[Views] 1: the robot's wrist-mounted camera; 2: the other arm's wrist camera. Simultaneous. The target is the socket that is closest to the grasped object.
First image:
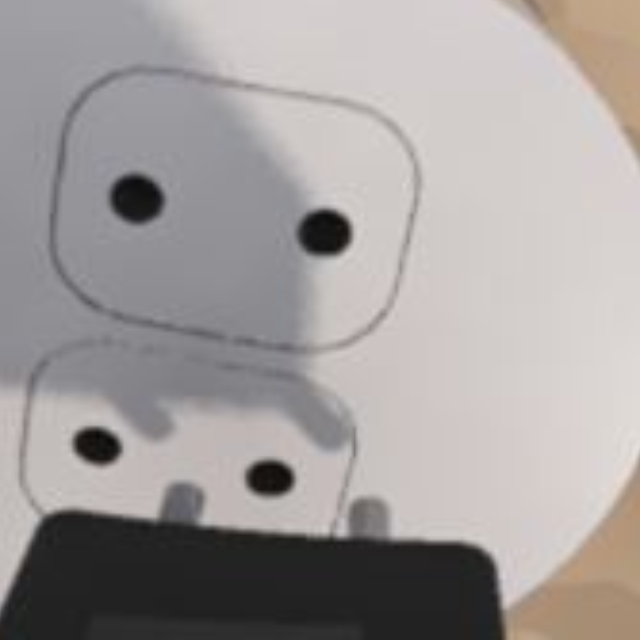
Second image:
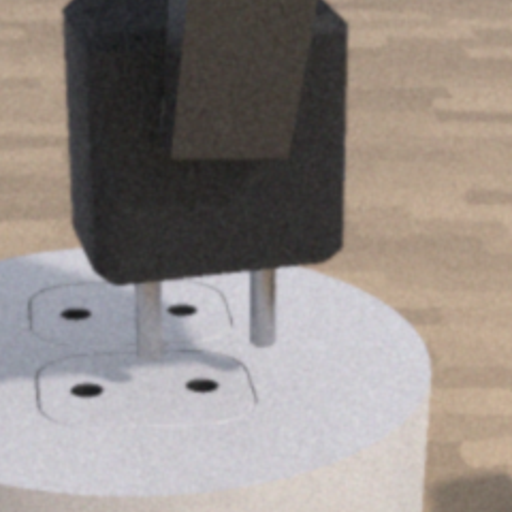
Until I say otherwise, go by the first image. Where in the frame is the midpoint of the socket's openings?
[183, 463]

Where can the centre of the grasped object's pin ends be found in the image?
[276, 502]

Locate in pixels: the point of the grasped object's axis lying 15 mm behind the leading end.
[264, 595]

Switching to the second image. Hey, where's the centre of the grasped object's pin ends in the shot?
[206, 349]

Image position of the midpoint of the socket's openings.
[144, 388]

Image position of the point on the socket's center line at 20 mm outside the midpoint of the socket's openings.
[144, 275]

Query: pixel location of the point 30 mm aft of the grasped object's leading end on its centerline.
[204, 178]

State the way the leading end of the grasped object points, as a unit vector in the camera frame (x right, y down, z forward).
[0.03, 0.88, 0.47]

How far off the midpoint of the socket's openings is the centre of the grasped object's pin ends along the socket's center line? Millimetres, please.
5.9 mm

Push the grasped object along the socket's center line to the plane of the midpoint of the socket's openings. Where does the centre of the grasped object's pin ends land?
[206, 382]

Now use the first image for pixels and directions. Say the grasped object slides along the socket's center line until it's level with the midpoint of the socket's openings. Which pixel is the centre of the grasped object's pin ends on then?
[279, 471]

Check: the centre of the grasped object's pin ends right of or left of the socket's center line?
Right

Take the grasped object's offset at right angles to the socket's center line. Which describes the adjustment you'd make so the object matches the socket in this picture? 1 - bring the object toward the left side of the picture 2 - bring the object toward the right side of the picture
1

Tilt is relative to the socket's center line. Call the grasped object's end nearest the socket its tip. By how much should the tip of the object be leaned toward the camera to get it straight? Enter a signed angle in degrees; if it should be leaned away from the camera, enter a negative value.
-2°

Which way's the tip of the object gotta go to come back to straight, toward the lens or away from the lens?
Away

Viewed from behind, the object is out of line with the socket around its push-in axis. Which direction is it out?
Counterclockwise

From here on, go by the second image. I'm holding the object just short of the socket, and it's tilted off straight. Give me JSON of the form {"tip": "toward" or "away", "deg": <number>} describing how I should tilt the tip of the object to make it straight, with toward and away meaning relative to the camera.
{"tip": "toward", "deg": 2}

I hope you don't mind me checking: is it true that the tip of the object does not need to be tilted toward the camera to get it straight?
No
